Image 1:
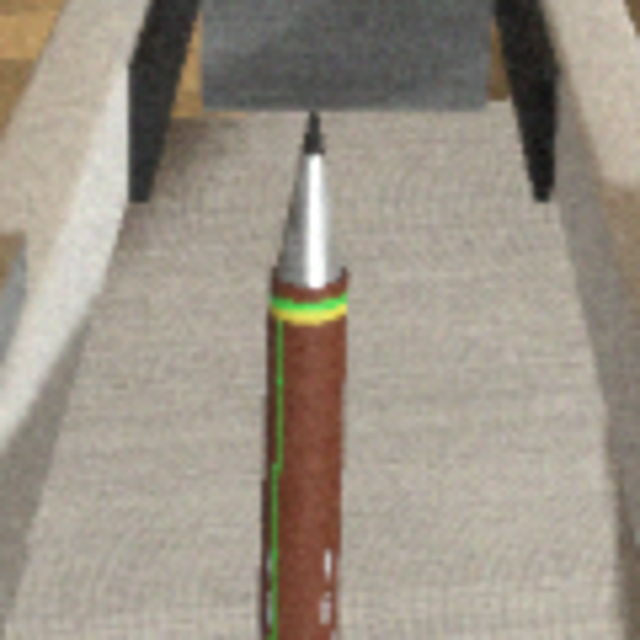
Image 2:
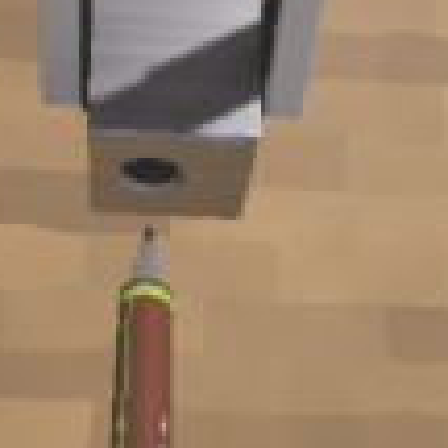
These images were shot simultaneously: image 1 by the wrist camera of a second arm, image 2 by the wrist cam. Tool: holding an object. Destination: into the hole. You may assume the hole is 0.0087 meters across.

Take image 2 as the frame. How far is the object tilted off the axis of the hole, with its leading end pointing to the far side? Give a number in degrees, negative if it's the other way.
25

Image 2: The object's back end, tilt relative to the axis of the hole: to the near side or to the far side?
near side

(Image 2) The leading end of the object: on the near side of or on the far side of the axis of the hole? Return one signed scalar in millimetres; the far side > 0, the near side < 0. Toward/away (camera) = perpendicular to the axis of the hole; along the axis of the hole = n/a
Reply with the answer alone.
-0.1

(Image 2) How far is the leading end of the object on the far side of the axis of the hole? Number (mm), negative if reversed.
-0.1
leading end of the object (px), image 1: x=313, y=112
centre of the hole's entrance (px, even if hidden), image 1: x=314, y=35
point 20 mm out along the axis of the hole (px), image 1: x=313, y=207
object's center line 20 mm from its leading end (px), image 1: x=307, y=328
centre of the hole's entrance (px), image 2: x=150, y=175
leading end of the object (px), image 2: x=148, y=228
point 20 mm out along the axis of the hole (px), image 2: x=146, y=301
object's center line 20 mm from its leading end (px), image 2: x=145, y=323
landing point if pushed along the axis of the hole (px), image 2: x=150, y=175
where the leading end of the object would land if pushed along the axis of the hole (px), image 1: x=314, y=36

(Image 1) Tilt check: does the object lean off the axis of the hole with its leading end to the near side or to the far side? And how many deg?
25 degrees to the far side
